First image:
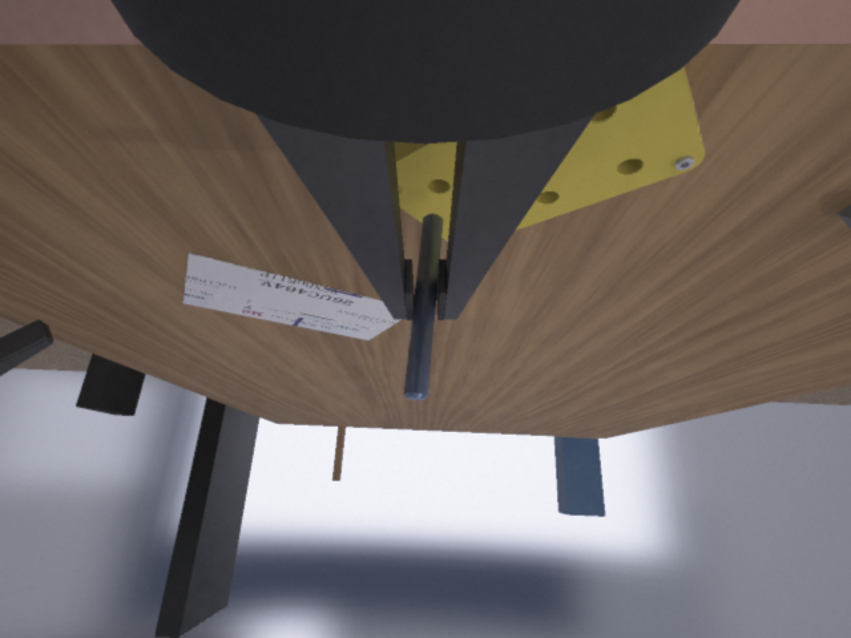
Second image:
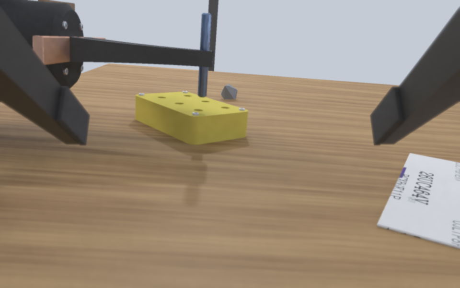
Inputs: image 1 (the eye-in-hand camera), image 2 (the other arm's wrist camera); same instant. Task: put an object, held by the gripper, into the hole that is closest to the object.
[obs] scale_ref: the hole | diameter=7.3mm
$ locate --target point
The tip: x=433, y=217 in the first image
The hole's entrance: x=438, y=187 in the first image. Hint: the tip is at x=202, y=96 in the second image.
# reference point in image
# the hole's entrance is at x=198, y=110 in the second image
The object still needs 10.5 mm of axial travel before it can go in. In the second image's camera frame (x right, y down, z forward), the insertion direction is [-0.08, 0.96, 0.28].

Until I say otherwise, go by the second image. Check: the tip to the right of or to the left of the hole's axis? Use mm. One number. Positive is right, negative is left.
2.1
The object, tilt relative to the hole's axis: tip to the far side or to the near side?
far side
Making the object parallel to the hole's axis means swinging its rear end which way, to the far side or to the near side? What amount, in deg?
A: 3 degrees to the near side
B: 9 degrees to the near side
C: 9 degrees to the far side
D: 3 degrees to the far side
D
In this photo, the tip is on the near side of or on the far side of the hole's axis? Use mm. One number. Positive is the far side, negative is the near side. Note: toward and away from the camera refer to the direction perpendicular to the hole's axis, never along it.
-1.5
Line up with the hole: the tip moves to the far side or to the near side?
far side
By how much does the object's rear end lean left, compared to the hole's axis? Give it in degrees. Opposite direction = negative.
0
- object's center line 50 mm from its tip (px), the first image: x=418, y=364
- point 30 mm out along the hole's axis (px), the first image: x=435, y=267
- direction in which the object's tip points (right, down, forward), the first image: [0.09, -0.93, 0.35]
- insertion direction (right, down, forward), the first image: [0.04, -0.94, 0.35]
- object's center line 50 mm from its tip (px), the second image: x=205, y=27
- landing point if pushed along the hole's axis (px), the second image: x=201, y=110
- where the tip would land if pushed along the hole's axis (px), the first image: x=434, y=191
